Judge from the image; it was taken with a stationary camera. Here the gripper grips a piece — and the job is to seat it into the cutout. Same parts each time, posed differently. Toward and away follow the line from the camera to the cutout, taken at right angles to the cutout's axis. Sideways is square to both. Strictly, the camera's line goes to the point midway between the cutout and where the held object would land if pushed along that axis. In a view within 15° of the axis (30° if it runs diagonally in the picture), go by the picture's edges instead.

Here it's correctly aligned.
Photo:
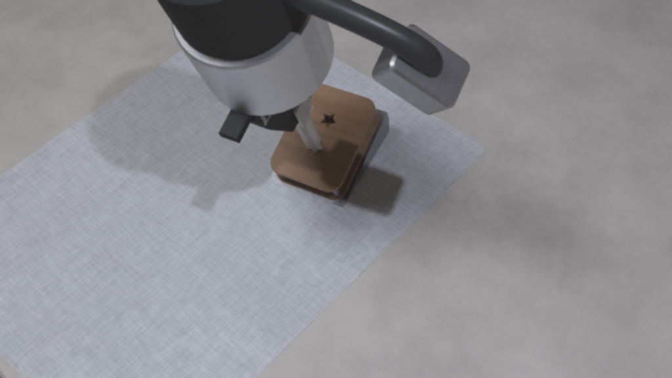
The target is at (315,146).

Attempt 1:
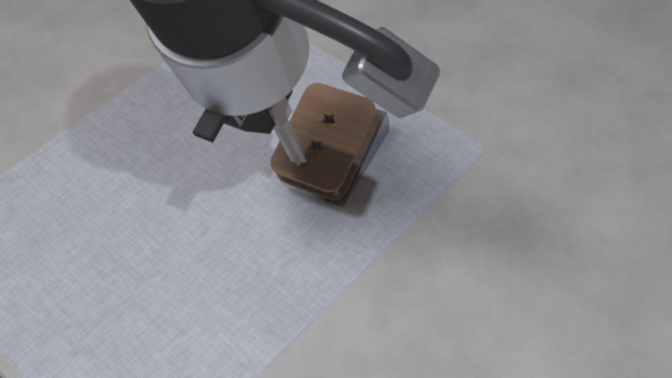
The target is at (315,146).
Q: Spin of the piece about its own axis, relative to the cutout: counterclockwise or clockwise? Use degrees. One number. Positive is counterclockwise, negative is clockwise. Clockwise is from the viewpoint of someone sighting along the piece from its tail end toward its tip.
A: -1
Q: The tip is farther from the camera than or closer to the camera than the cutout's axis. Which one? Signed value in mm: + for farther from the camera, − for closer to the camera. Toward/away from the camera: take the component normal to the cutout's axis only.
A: -4
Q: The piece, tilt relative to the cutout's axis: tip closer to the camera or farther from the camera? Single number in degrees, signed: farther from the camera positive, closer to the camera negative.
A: -10

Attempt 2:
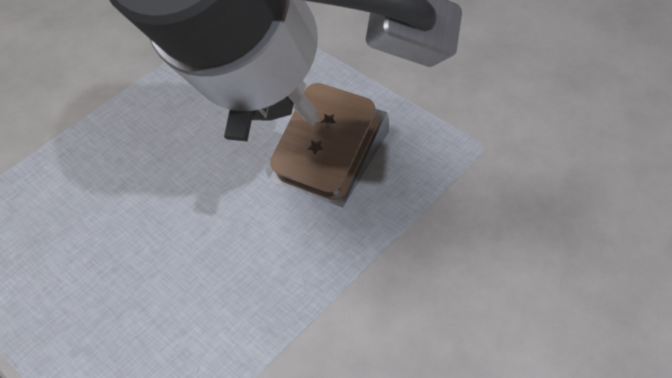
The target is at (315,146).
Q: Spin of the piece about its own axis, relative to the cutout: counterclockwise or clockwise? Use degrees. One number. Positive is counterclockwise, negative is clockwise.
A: +1
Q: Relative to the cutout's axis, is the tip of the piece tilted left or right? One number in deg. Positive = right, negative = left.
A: +6
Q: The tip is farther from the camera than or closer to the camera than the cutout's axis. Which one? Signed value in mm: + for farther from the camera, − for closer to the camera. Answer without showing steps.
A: +13
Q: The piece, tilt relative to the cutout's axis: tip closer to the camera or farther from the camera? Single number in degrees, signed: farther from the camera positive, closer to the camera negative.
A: +5
